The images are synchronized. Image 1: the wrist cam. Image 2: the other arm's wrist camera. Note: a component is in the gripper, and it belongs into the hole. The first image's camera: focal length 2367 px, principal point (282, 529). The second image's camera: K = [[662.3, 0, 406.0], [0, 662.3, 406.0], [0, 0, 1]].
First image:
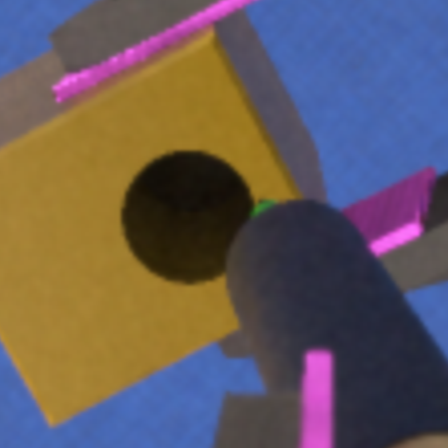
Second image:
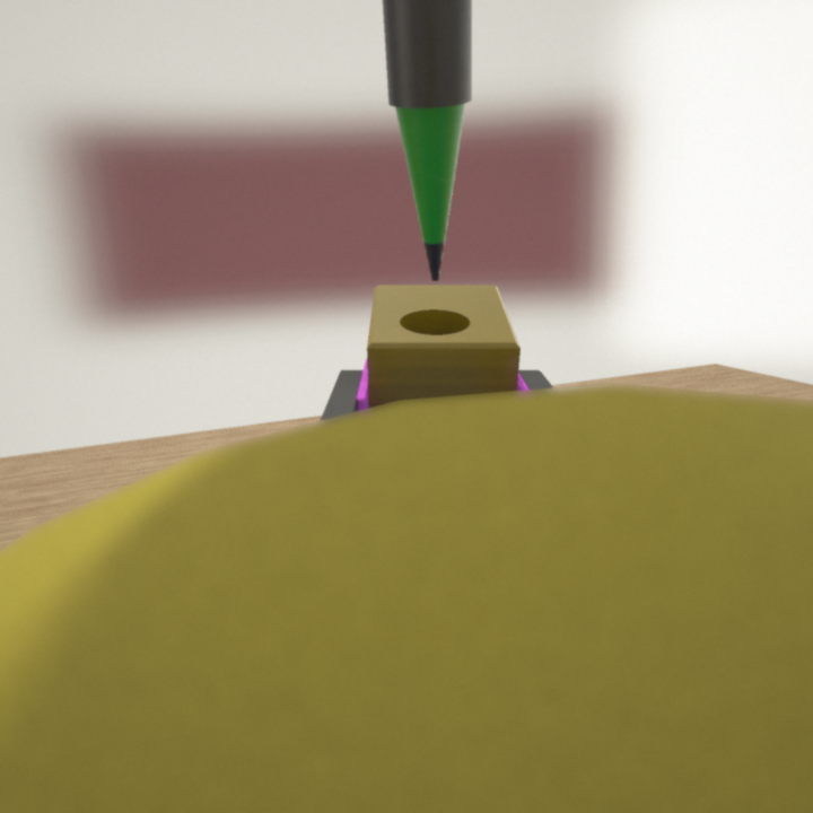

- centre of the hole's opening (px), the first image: (188, 217)
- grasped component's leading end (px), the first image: (262, 204)
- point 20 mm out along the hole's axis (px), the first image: (185, 260)
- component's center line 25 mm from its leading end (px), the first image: (293, 262)
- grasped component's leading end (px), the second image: (435, 280)
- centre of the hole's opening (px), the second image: (434, 321)
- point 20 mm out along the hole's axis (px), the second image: (437, 218)
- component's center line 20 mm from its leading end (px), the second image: (431, 162)
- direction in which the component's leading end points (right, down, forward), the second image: [0.05, 0.84, 0.54]
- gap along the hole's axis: 1.10 cm
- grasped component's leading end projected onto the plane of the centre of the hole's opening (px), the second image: (434, 337)
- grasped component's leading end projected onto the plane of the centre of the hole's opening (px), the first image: (261, 183)
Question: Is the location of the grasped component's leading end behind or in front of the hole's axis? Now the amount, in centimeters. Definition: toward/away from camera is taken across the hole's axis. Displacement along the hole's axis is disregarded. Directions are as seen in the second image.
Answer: 0.82 cm in front
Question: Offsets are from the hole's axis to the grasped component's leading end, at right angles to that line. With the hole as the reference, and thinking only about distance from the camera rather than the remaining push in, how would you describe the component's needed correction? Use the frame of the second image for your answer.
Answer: Further from the camera
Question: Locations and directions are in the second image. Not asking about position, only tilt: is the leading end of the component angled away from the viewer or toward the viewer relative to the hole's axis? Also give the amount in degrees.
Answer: 5 degrees away
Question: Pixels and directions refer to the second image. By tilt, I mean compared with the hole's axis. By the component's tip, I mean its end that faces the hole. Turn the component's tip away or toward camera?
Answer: toward
